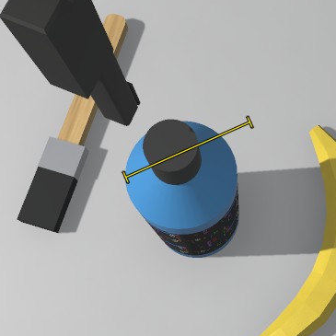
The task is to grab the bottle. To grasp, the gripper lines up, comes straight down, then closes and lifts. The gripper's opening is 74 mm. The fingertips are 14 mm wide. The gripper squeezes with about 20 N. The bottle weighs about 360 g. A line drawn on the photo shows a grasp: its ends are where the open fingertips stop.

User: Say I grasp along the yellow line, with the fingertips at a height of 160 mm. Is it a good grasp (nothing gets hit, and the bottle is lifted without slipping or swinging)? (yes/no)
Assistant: yes
